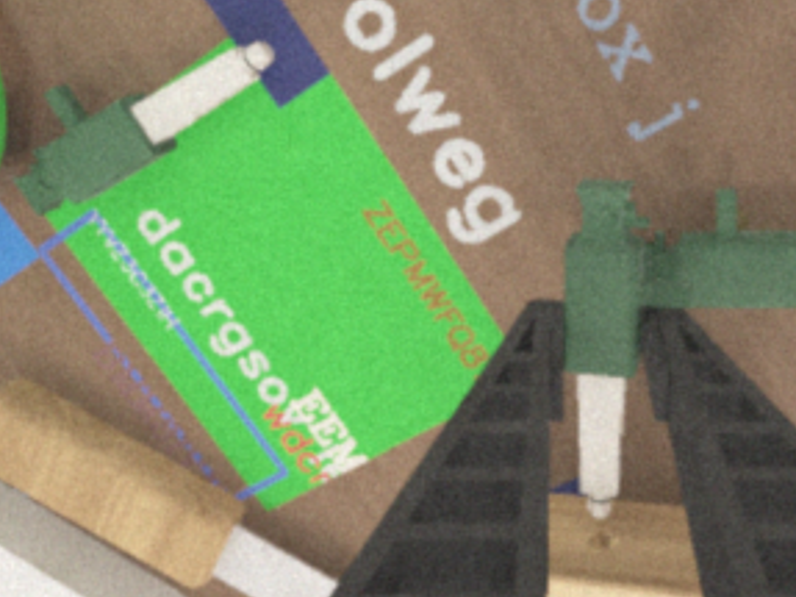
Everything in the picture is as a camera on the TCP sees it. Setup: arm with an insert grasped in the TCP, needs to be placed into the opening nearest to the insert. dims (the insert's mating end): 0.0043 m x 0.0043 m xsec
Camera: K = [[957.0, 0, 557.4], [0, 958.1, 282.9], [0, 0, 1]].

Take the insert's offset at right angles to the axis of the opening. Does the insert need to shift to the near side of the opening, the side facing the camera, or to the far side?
near
